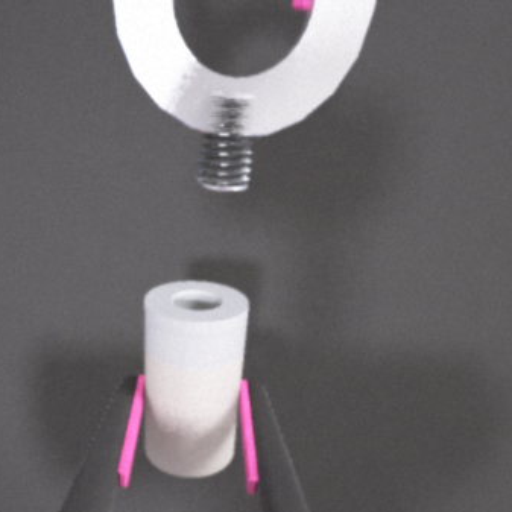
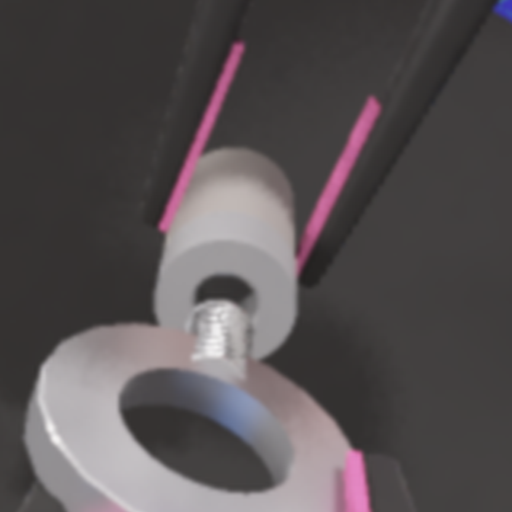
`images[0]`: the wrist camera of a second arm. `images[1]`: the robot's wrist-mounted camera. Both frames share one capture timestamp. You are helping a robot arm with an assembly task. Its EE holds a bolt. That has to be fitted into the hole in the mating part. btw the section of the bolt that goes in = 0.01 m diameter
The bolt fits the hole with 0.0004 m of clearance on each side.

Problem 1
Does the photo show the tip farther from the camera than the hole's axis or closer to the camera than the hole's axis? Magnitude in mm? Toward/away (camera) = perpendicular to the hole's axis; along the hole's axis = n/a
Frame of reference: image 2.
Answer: 10.6 mm closer

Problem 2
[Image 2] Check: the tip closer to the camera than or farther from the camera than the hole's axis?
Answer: closer
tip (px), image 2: (219, 329)
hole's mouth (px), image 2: (225, 305)
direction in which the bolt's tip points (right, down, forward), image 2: [0.06, -0.55, 0.84]
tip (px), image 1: (222, 186)

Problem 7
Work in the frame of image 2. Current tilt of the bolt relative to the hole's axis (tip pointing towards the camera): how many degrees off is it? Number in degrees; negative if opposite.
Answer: -0.1
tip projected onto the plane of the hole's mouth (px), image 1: (213, 318)

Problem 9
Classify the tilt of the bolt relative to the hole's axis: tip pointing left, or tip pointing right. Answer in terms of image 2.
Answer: right

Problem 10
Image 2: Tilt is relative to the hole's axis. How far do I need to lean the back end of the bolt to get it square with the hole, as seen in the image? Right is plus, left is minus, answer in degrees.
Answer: 2.3°
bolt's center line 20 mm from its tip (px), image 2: (206, 404)
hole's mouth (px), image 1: (196, 300)
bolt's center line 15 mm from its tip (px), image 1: (231, 97)
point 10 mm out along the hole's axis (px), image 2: (223, 333)
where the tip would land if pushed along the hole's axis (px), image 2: (227, 248)
